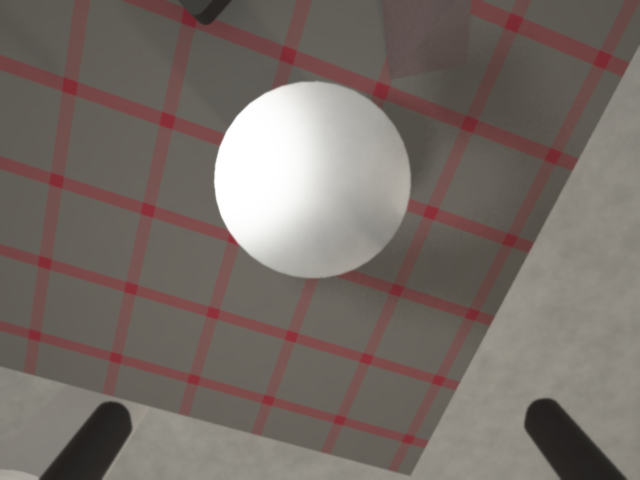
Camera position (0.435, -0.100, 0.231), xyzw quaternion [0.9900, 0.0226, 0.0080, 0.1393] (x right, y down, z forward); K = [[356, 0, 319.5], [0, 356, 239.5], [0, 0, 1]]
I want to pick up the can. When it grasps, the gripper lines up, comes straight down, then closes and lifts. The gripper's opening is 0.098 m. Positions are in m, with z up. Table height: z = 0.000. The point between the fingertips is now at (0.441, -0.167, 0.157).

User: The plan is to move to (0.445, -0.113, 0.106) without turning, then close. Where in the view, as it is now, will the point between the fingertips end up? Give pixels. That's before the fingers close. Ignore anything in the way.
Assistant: (342, 176)

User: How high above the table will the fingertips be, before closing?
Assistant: 0.106 m

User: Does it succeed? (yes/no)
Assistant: yes

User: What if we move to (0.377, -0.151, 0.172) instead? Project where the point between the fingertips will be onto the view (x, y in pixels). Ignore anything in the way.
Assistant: (7, 391)

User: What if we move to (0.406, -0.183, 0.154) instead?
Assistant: (196, 452)

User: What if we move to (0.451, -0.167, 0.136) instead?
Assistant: (359, 366)

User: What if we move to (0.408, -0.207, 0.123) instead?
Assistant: (232, 432)

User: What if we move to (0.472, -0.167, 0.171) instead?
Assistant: (476, 471)

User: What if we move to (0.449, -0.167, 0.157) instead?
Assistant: (359, 415)

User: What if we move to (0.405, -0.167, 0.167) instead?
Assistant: (169, 443)
